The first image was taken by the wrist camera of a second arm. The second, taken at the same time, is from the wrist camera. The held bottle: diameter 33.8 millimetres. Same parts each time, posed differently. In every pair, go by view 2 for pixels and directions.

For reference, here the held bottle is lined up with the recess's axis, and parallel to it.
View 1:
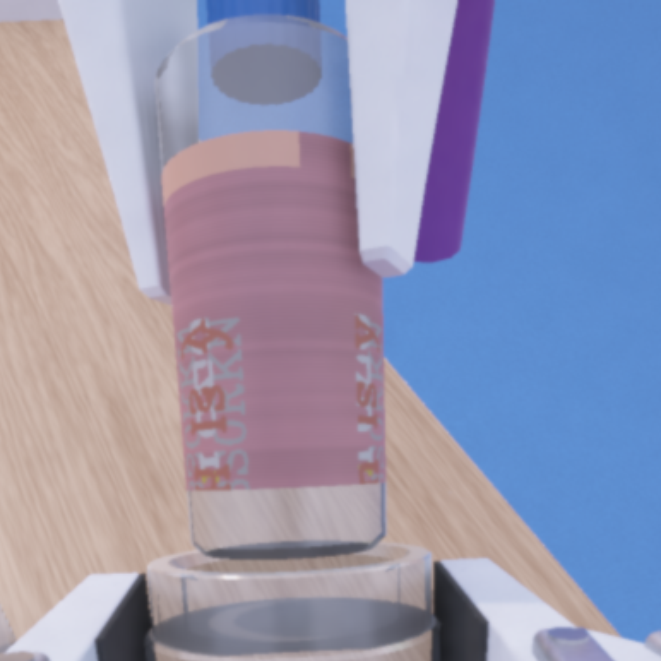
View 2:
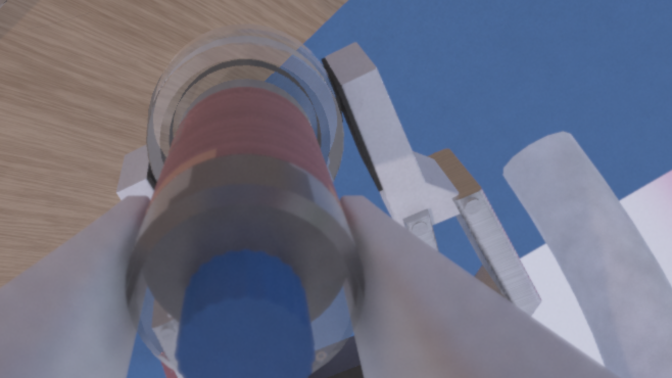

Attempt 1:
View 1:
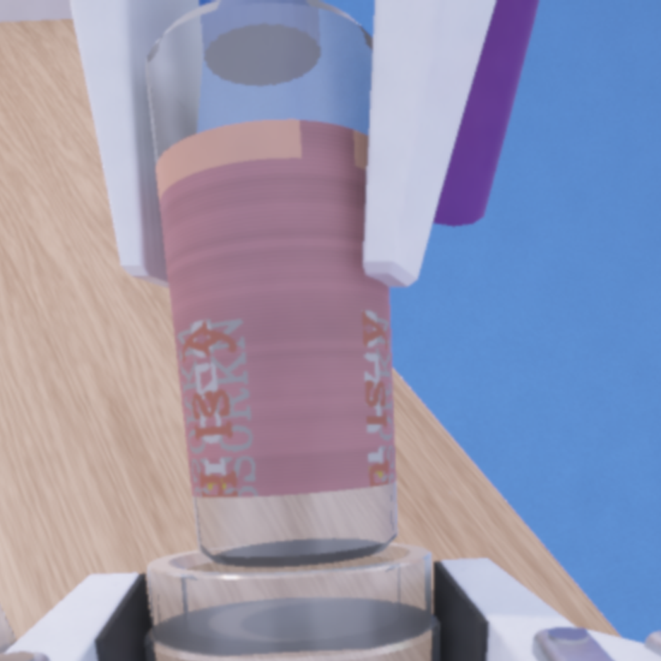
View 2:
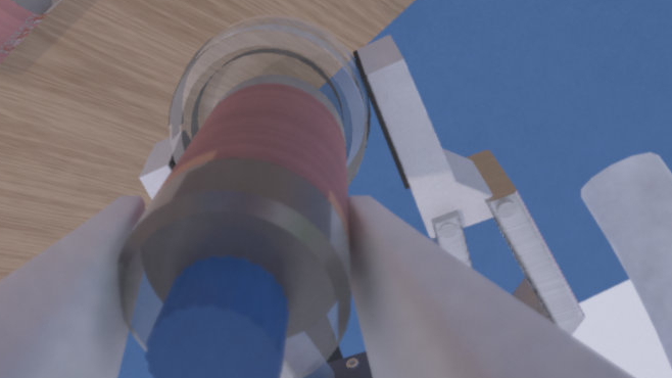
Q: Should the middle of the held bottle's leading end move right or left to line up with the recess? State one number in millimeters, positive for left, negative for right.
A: 2.9
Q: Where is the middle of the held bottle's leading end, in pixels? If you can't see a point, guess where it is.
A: (275, 143)

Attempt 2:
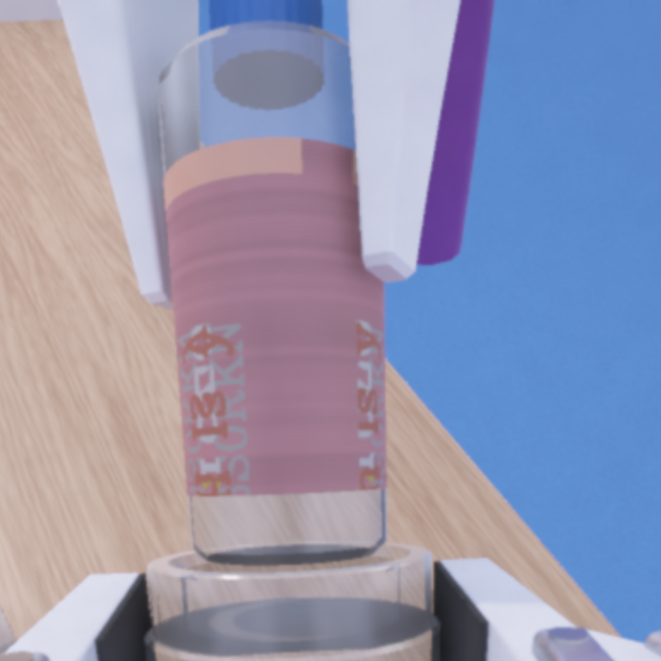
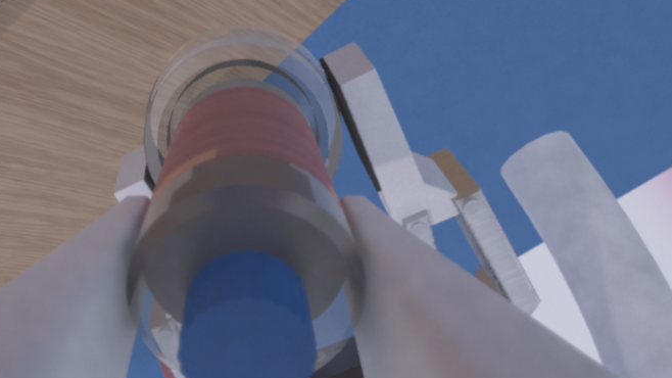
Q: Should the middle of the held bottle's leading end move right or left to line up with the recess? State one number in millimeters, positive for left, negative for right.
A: 0.0
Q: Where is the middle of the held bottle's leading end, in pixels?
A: (243, 146)

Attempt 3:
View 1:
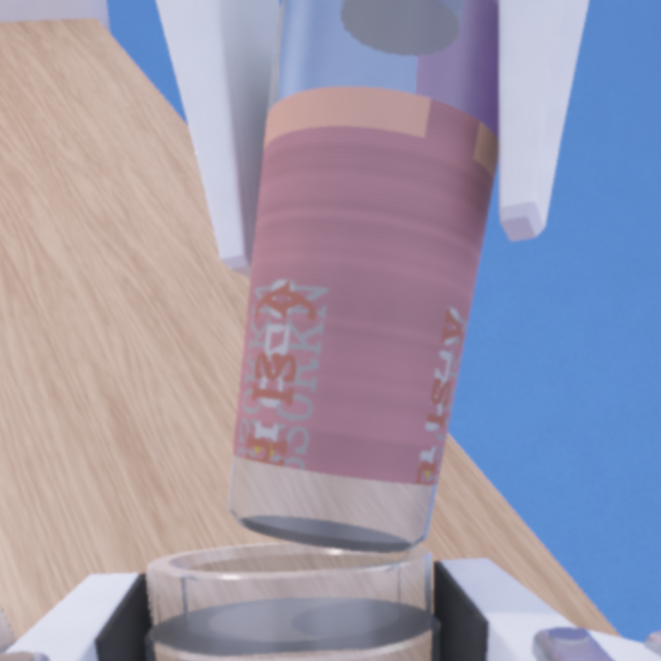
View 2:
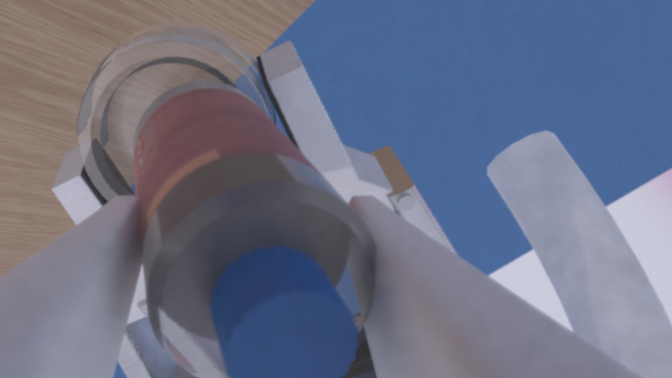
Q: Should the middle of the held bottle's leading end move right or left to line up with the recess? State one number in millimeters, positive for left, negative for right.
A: 7.0
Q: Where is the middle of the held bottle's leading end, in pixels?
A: (202, 149)
